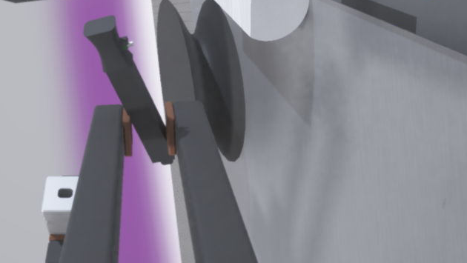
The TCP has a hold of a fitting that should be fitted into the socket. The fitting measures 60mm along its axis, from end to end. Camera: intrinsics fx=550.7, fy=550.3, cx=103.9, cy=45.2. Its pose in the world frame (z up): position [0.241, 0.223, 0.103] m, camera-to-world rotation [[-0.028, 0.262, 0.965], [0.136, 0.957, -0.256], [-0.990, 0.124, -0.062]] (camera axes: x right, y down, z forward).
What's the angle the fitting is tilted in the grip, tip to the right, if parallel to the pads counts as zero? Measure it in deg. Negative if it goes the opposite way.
16
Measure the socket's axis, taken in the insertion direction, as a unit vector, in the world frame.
[0.84, 0.54, -0.04]
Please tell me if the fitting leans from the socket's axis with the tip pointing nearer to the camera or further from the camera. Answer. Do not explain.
nearer
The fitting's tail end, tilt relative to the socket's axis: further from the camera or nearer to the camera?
further
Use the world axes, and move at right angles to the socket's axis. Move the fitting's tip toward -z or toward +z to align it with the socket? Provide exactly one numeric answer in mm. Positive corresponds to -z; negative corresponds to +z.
-33
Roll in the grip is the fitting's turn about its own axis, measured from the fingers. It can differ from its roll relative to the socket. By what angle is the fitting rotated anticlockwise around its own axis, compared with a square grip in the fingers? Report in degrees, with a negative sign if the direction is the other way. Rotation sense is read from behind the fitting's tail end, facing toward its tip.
-2
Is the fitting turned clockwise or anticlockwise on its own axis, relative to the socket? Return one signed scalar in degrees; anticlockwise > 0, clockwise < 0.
1
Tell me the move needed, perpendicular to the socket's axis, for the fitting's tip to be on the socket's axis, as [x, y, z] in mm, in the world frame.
[-1.3, 4.4, 33.0]
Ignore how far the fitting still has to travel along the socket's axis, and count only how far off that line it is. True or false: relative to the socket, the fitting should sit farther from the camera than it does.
False
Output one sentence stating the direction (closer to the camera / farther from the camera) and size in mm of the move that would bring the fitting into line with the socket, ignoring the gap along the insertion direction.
Move it 6 mm closer to the camera.
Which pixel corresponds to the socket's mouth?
(65, 192)
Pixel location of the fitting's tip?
(167, 161)
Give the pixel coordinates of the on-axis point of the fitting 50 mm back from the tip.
(113, 53)
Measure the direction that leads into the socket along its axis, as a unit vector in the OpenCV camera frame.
[0.09, 0.73, 0.67]
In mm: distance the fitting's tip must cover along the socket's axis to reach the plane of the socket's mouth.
1 mm
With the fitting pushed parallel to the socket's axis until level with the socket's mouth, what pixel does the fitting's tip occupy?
(167, 163)
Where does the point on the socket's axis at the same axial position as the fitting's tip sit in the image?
(64, 190)
